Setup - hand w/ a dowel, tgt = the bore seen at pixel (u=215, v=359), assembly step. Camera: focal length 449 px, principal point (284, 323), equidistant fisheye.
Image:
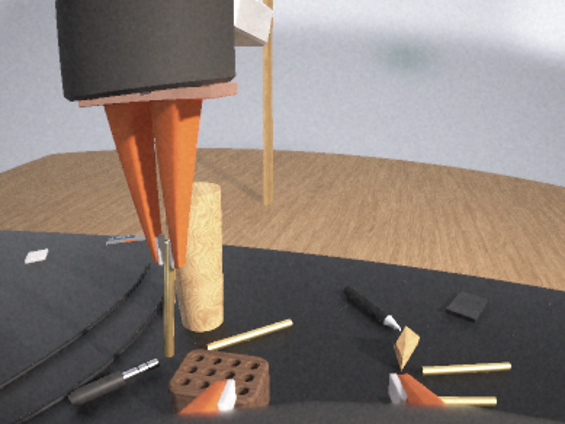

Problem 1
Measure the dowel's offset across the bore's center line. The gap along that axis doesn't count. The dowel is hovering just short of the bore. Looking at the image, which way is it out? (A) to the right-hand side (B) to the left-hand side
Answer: B
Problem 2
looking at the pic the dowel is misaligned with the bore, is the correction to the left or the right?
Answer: to the right
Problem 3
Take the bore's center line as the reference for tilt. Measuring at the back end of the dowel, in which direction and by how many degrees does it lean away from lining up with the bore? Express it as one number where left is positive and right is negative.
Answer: -8.2°
